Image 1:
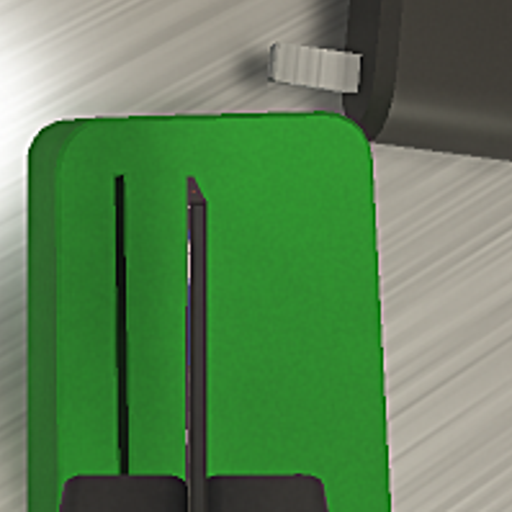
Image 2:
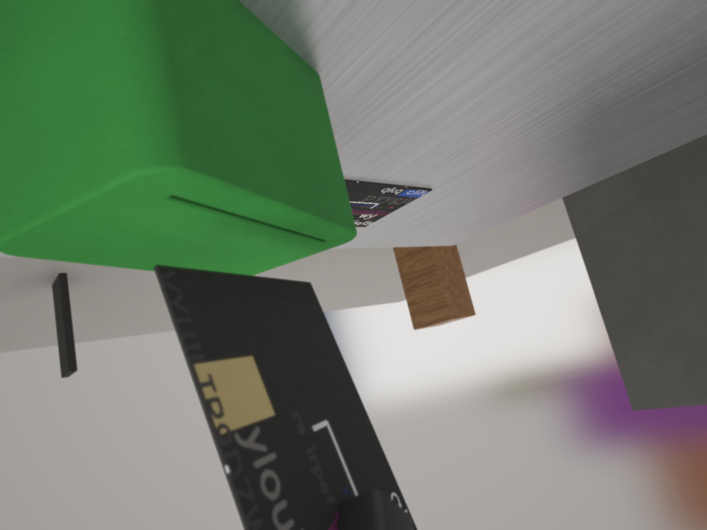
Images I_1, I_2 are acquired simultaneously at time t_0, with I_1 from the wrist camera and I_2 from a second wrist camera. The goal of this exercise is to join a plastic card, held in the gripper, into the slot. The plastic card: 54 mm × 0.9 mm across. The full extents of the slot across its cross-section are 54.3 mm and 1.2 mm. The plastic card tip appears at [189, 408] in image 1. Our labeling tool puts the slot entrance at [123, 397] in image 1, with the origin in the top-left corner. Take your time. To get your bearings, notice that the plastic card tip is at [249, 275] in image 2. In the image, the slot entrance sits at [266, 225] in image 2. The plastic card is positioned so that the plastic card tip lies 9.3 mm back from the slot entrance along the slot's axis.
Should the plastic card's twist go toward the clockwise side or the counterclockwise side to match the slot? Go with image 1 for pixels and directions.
counterclockwise
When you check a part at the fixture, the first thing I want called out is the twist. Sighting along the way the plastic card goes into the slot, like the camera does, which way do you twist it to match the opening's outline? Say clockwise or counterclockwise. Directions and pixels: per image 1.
counterclockwise
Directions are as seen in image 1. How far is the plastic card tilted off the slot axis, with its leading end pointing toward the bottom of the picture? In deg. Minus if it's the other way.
1.2
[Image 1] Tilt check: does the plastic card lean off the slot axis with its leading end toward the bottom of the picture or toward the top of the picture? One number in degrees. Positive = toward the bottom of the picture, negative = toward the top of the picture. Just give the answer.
1.2
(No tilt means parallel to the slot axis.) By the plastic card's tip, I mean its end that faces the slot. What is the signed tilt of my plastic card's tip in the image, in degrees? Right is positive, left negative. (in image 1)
11.6°
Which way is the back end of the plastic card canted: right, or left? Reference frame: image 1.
It's canted left.
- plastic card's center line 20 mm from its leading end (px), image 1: [190, 447]
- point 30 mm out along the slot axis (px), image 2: [293, 365]
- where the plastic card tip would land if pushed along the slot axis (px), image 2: [242, 234]
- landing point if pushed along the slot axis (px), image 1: [174, 391]
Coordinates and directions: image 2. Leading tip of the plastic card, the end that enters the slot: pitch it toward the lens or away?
Toward the lens
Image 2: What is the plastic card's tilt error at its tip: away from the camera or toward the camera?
The tip is off by 5.2° away from the camera.
